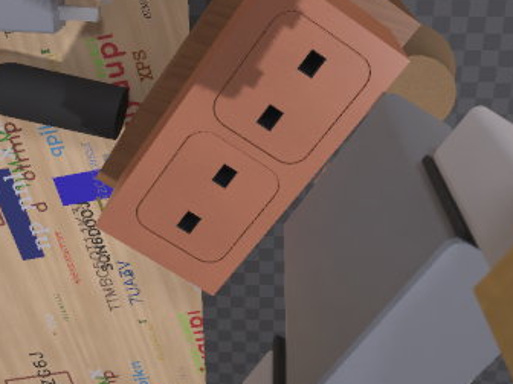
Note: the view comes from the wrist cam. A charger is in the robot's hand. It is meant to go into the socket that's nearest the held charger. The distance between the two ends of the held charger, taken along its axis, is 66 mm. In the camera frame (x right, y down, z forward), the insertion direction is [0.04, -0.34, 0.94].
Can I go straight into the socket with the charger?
Not yet. Turn the charger 3° clockwise, as seen from its tail end. Move the charger 15.0 mm left and 1.4 mm farther from the camera. Then push it straight in.

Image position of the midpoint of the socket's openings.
[290, 91]

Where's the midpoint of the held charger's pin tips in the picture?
[353, 140]

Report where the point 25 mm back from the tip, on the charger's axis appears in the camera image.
[369, 197]

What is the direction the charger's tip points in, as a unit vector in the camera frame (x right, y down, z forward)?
[0.03, -0.36, 0.93]

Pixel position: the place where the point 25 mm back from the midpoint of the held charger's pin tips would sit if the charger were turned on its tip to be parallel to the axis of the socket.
[367, 195]

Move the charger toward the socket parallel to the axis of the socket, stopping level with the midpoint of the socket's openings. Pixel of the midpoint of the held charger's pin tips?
[338, 80]
